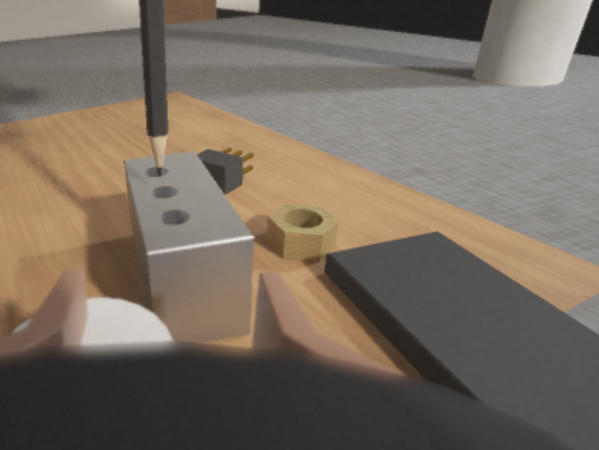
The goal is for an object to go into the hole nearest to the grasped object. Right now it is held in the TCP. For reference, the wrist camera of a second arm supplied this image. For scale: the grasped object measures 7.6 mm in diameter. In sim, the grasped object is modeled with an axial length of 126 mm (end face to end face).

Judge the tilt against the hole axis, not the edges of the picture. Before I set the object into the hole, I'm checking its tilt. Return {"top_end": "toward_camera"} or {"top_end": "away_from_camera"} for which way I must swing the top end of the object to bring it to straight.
{"top_end": "toward_camera"}
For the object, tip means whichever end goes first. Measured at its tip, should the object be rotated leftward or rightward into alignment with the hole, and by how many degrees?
Rightward, 2°
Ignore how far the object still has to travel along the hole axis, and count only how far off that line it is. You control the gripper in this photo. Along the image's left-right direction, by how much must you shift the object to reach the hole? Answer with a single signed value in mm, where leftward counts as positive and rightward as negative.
-1.1 mm
